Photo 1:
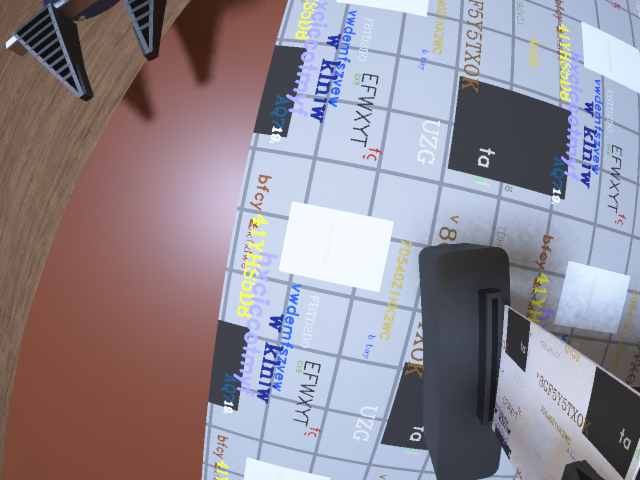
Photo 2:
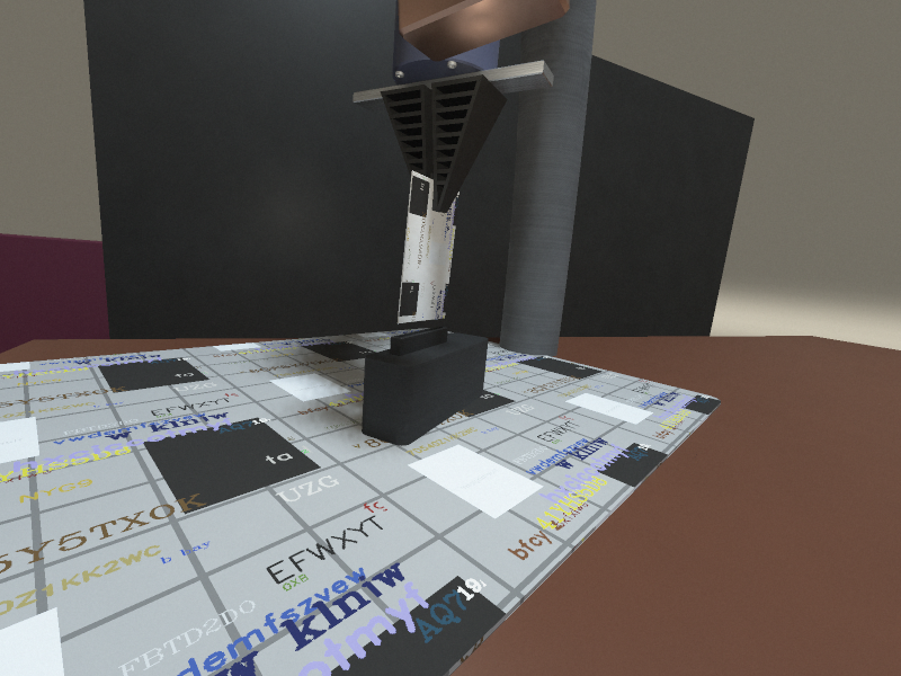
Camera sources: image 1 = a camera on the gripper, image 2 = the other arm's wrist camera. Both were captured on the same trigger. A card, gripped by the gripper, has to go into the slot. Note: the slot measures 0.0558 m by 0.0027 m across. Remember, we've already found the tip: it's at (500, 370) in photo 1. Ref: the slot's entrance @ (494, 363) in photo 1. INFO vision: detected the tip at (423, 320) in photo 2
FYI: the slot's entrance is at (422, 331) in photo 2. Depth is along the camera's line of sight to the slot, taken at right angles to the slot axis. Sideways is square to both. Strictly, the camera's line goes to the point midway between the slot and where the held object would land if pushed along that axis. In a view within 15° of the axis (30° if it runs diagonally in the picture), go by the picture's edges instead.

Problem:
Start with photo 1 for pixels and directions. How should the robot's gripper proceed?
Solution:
Tilt the card's rear end 2 degrees up in the image, pivoting on its tip. Turn it 3 degrees counterclockwise, as seen from its rear end. Then slide it straight in.
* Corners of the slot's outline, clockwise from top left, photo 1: (491, 298), (498, 297), (493, 420), (488, 421)
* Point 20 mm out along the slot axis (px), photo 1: (512, 382)
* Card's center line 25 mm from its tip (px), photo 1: (523, 398)
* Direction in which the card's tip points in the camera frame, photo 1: [0.14, -0.05, 0.99]
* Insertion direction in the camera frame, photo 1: [0.11, -0.03, 0.99]
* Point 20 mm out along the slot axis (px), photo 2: (424, 300)
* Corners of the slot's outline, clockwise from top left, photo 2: (395, 336), (440, 326), (443, 327), (399, 337)
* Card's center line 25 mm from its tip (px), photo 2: (427, 282)
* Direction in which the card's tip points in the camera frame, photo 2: [-0.12, 0.98, 0.18]
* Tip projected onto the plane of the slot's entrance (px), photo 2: (422, 331)
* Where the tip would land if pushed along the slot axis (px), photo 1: (494, 364)
